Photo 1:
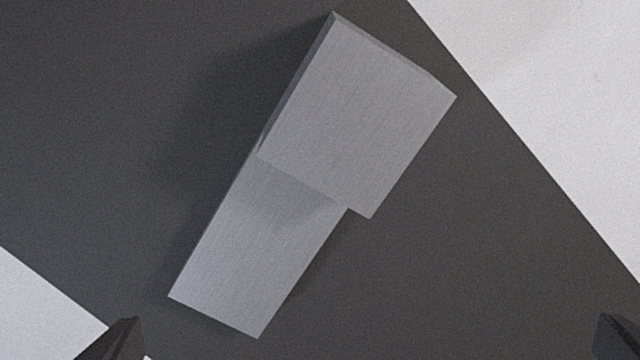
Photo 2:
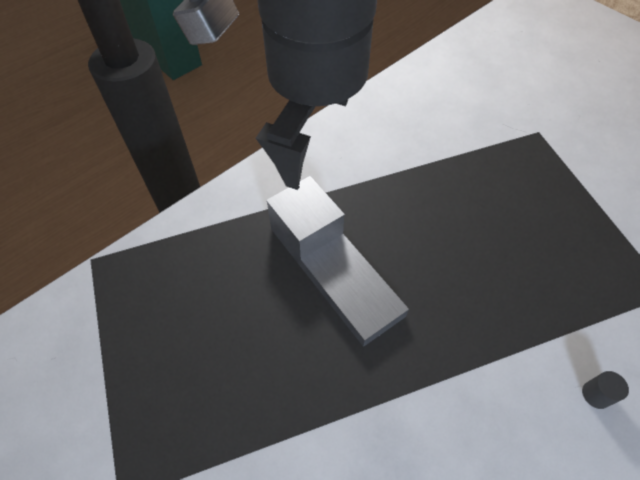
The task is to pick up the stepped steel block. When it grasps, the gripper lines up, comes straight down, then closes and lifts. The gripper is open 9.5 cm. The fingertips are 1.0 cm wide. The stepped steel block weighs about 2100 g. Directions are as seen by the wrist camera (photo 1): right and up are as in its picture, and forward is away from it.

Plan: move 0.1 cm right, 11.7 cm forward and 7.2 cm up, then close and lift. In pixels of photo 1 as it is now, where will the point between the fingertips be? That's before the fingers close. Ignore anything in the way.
(345, 90)

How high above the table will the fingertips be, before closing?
1.8 cm

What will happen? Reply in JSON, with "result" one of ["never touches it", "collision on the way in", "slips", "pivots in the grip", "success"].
{"result": "pivots in the grip"}
